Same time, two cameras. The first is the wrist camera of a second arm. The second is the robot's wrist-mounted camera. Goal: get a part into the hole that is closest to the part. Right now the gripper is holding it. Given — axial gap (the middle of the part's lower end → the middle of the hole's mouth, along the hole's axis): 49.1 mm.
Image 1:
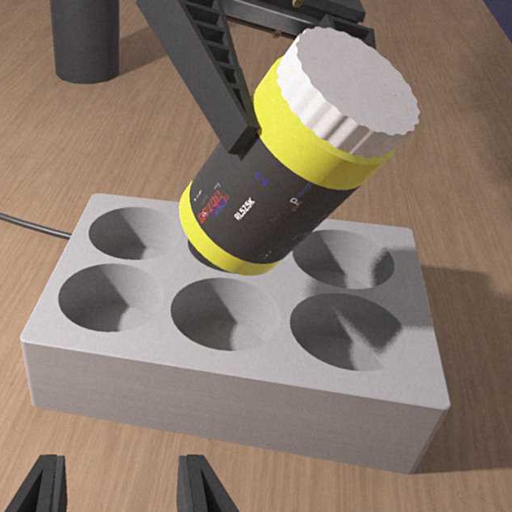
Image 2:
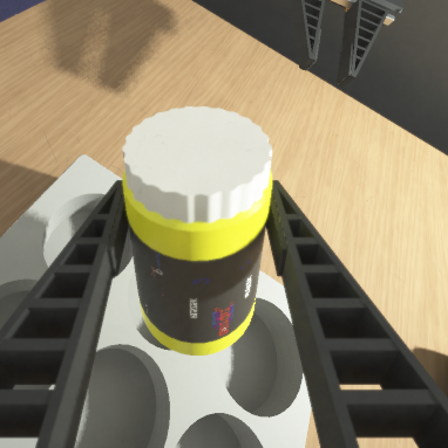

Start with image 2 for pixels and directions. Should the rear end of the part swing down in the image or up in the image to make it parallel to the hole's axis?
Down
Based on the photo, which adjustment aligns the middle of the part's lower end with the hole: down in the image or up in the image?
Up
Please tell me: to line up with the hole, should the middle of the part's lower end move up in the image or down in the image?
Up
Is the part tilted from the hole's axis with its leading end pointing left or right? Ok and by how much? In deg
17 degrees right
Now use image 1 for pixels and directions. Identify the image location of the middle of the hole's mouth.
(225, 311)
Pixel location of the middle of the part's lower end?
(230, 228)
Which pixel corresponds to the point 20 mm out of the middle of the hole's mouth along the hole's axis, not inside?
(228, 283)
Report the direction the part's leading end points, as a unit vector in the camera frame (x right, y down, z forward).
[-0.36, 0.47, 0.80]
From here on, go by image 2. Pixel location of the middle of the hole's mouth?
(174, 292)
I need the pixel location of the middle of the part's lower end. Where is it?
(197, 292)
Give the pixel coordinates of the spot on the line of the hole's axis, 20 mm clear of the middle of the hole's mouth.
(183, 286)
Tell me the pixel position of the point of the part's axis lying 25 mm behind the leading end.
(197, 261)
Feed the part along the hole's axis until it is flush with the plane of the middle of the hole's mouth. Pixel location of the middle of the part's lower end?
(172, 307)
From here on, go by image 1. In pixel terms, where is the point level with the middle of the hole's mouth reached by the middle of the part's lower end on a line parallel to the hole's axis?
(220, 301)
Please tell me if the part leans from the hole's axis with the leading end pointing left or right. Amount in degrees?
25 degrees left
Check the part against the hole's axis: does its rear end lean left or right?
Right
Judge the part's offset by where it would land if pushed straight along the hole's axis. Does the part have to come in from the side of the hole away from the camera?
Yes
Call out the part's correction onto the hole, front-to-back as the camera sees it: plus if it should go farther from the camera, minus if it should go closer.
-7.9 mm
